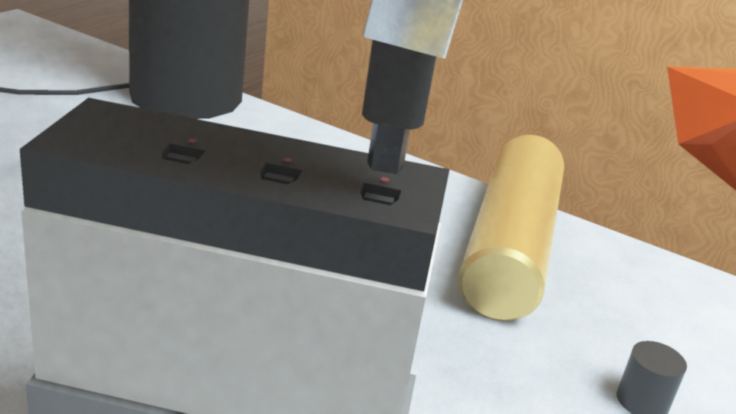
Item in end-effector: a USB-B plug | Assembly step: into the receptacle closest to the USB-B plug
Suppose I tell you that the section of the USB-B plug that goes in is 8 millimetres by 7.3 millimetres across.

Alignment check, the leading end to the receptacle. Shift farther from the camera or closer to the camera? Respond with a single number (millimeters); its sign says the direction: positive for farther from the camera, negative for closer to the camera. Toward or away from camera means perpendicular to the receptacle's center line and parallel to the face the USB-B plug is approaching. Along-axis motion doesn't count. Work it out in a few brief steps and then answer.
Leading end at (385, 164), receptacle at (379, 194)
Gap along the axis ≈ 6.9 mm
Pushed straight in, it lands at (380, 192)
Its miss has a component of 1.9 px farther from the camera
Scale that way ≈ 2.15 px/mm
Offset = 1.9 / 2.15 = 0.9 mm
Answer: -0.9
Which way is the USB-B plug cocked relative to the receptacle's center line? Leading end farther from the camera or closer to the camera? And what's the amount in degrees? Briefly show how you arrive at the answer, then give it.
If it were straight, the USB-B plug would be seen about 64° from end-on
It's seen about 62° from end-on
Its tail end leans 64 - 62 = 2° closer to the camera, so its leading end points farther from the camera
Answer: farther, 2 degrees
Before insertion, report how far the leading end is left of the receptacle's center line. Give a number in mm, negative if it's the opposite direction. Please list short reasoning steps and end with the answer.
Leading end at (385, 164), receptacle at (379, 194)
Gap along the axis ≈ 6.9 mm
Pushed straight in, it lands at (380, 192)
Its miss has a component of 0.9 px right
Scale that way ≈ 4.54 px/mm
Offset = 0.9 / 4.54 = 0.2 mm
Answer: -0.2
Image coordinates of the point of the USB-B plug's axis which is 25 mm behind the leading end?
(403, 55)
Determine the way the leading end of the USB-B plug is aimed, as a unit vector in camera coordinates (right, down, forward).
[-0.14, 0.85, 0.51]
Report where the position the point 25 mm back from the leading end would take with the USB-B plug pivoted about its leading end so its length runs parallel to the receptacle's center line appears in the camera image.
(402, 54)
